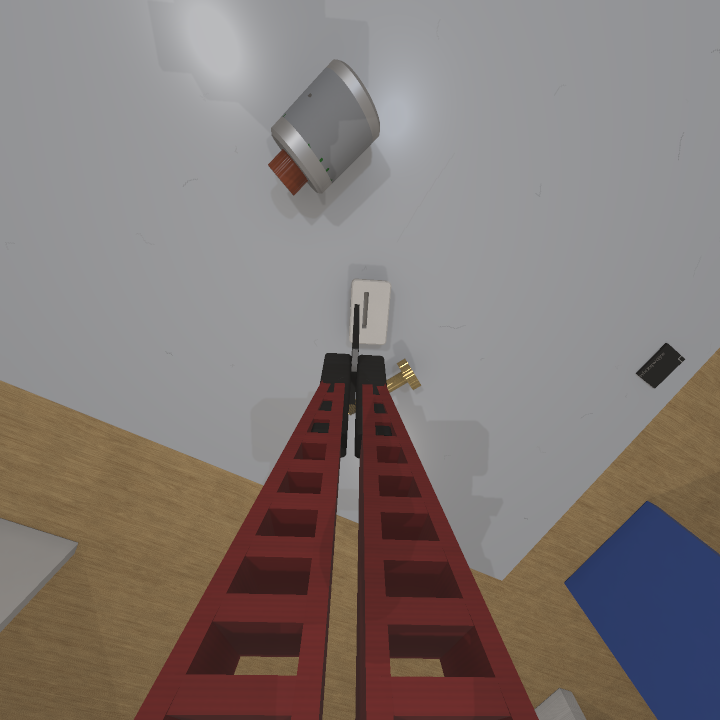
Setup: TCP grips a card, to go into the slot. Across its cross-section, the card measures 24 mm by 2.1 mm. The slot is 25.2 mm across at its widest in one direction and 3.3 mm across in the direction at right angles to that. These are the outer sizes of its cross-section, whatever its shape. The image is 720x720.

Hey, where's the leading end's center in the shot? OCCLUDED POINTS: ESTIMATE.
(355, 330)
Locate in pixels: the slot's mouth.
(365, 310)
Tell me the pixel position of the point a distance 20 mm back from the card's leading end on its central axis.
(354, 357)
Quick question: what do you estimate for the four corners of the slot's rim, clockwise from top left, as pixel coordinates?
(364, 291), (369, 292), (366, 328), (361, 328)
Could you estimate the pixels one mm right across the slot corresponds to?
1.4
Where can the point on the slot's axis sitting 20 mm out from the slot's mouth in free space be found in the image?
(367, 315)
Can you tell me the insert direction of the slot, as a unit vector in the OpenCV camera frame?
[-0.06, -0.31, 0.95]
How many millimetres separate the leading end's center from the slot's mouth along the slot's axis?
Unclear when looking along the axis: roughly 67 to 88 mm. A look from the side would settle it.
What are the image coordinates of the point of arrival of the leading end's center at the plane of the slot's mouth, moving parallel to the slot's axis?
(351, 304)
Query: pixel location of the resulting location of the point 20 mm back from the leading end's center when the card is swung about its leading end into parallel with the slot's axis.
(357, 342)
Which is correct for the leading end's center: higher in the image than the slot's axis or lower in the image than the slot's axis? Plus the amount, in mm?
4.0 mm higher
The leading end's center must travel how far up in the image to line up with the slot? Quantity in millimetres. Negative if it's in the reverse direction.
-4.0
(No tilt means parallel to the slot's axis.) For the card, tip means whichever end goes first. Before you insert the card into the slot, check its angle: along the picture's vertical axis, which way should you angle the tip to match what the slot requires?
Down
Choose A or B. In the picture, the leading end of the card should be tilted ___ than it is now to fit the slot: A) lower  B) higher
A
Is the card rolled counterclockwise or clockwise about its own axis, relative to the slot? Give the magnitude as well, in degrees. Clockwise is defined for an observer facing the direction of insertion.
0°
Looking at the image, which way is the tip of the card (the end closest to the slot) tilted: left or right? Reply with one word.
right
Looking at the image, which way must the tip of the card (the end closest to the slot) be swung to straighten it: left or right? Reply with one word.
left
